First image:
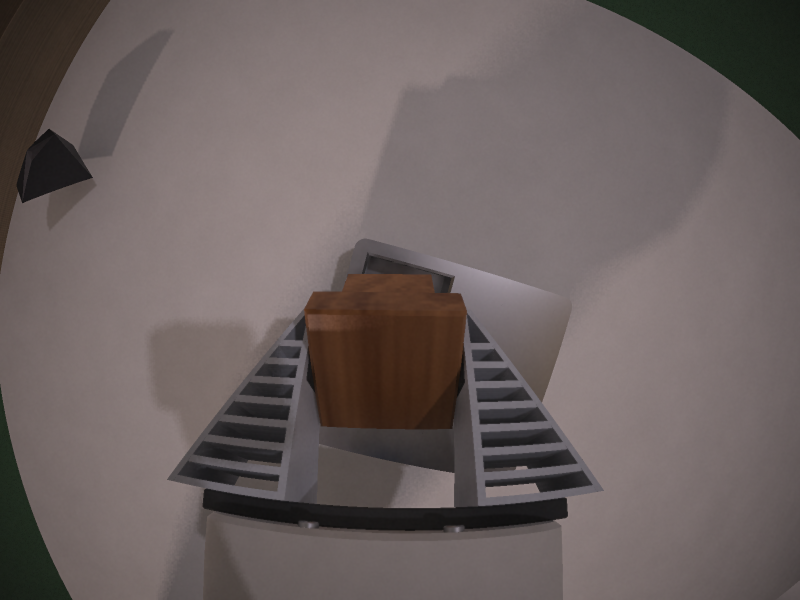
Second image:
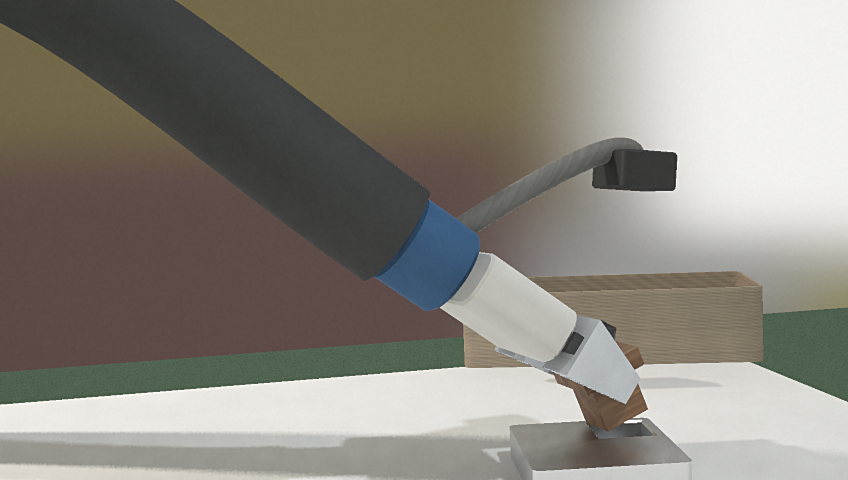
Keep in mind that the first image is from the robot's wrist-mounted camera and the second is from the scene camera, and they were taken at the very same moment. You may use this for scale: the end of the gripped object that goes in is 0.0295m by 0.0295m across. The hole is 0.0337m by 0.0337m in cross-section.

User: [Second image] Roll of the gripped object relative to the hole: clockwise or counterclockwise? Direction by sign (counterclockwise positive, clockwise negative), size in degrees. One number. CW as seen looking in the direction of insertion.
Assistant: 15
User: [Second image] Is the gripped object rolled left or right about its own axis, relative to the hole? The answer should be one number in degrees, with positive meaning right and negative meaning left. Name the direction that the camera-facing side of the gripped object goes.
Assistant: 15
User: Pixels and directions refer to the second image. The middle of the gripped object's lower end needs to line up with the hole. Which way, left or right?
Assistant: right
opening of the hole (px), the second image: [620, 429]
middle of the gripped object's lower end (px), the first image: [389, 311]
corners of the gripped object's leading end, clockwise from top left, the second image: [585, 422], [624, 400], [648, 409], [608, 431]
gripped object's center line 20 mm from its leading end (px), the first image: [387, 339]
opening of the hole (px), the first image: [399, 307]
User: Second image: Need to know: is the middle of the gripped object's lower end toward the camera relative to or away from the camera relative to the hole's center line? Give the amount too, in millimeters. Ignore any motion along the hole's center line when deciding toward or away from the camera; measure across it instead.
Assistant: 3.4 mm away
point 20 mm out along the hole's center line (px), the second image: [620, 397]
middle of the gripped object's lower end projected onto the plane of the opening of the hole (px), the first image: [389, 308]
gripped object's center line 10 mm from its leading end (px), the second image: [610, 401]
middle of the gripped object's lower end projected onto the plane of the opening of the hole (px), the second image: [616, 427]
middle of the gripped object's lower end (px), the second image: [616, 415]
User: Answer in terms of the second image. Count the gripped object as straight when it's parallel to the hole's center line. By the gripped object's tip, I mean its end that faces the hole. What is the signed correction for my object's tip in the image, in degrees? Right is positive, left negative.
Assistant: -19°
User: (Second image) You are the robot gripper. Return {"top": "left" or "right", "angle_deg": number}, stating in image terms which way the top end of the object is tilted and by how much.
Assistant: {"top": "left", "angle_deg": 19}
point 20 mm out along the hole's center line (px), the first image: [402, 314]
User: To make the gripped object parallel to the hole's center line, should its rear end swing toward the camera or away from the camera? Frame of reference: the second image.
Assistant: away
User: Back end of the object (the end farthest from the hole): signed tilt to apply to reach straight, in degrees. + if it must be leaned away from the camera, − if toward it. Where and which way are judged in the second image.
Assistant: 8°
